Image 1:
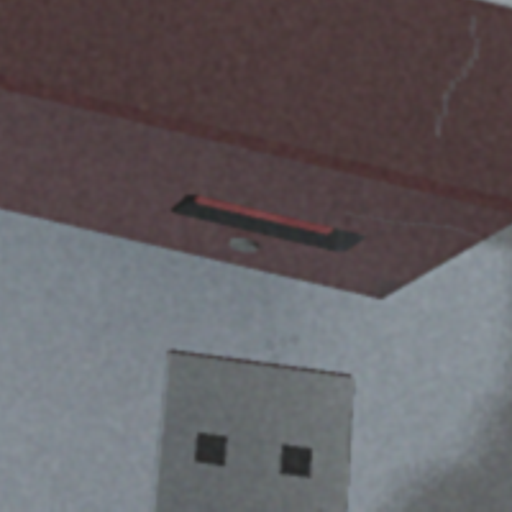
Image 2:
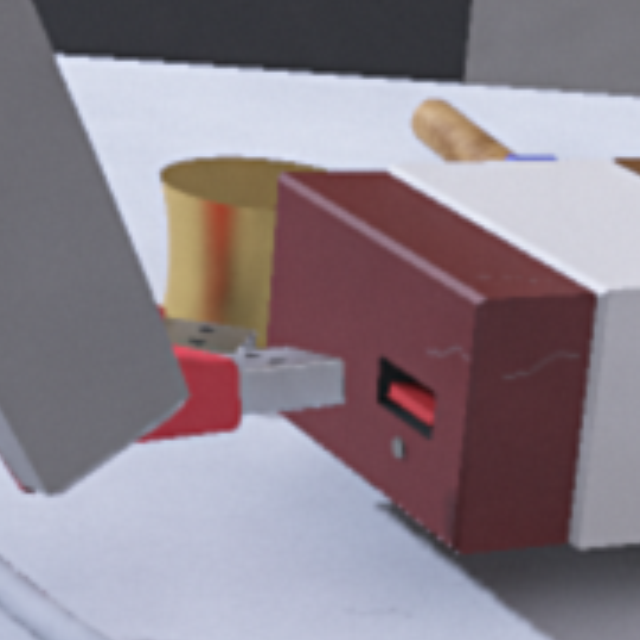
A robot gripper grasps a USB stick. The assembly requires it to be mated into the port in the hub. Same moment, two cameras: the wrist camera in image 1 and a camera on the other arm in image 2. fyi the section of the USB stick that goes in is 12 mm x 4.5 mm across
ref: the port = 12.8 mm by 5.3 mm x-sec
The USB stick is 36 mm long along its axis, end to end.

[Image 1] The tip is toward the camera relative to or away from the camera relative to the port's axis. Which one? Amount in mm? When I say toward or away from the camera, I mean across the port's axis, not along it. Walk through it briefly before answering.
Image 1: tip at (257, 367), port at (266, 223)
Image 2: tip at (316, 375), port at (405, 397)
Let g be the gap along the axis, d the offset away from image 1's camera, and s the offset to the right in image 1
s ≈ 0.6 mm
In image 1 it looks 9.0 mm out along the axis: 0.96 g + 0.29 d = 9.0
In image 2 it looks -2.8 mm across the axis (down is positive): 1.0 d + 0.09 s = -2.8
Solving: g = 10.2 mm, d = -2.9 mm
=> 2.9 mm toward
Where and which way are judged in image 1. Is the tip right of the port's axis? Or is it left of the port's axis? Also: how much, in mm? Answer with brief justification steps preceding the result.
Tip at (257, 367), port at (266, 223)
Gap along the axis ≈ 10.3 mm
Pushed straight in, it lands at (276, 212)
Its miss has a component of 8.3 px right
Scale that way ≈ 14.88 px/mm
Offset = 8.3 / 14.88 = 0.6 mm
=> 0.6 mm right
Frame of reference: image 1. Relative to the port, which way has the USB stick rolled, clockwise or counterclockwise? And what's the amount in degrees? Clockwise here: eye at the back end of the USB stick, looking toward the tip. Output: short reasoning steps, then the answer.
Across its tip, its midline runs from (165, 354) to (351, 379)
Matched to the port, that would run from (168, 351) to (346, 382)
So it's rolled about 12° counterclockwise
=> 12° counterclockwise
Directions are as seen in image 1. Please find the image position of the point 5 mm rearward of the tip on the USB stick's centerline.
(251, 448)
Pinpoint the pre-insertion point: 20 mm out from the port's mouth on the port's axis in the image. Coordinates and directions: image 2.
(227, 409)
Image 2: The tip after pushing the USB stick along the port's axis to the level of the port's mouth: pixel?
(406, 369)
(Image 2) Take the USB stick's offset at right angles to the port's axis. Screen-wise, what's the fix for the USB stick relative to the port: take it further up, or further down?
Take it further down on the screen.
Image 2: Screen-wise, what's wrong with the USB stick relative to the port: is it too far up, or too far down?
It's too far up on the screen.
